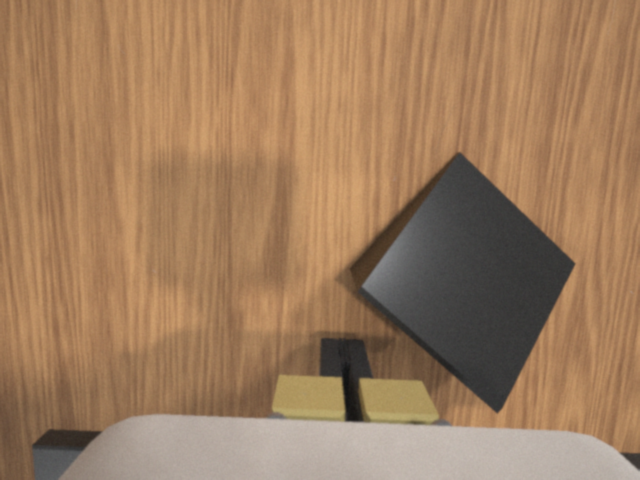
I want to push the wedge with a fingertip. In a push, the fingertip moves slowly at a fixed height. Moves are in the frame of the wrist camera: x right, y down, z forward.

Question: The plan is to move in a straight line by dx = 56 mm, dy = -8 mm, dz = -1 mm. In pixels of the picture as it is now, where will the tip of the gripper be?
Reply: (501, 342)

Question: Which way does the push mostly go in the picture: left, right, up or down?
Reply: right

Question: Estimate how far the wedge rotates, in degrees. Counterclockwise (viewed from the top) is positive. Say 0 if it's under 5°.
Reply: 36
